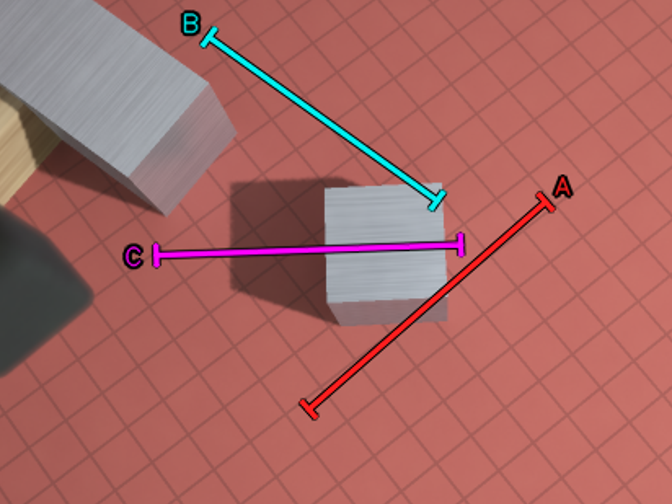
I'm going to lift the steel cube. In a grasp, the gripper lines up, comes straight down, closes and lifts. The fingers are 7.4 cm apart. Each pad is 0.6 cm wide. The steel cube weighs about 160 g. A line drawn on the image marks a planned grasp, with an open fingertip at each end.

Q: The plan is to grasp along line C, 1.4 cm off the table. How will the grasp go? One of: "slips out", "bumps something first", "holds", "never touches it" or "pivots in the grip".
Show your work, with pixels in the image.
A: Open fingertips: [156, 255] and [460, 244]
Way in: clear.
The fingers overlap it by 1.3 cm from their tips.
Width at the pads: 2.6 cm
Once gripped, the pads press on it head-on.
Weight: about 160 g
Center of mass: [388, 258], 0.3 cm horizontally from the middle of where it's gripped
The pads can hold that.
Answer: holds
